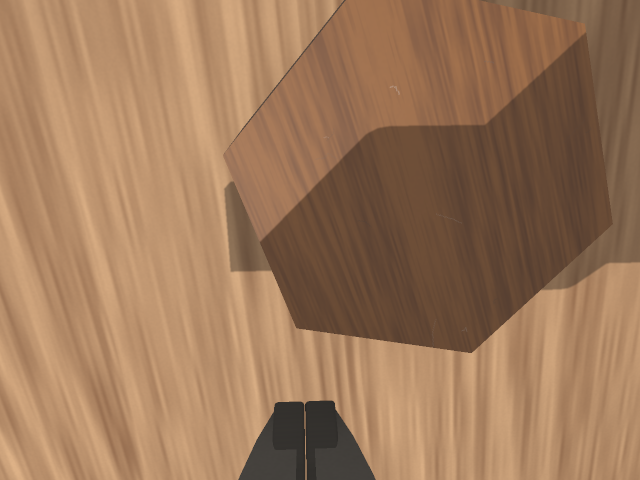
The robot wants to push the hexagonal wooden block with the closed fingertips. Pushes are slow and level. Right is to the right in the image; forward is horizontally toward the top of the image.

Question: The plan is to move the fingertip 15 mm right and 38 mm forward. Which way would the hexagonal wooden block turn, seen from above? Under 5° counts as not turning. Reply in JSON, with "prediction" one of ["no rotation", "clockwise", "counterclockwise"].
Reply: {"prediction": "no rotation"}
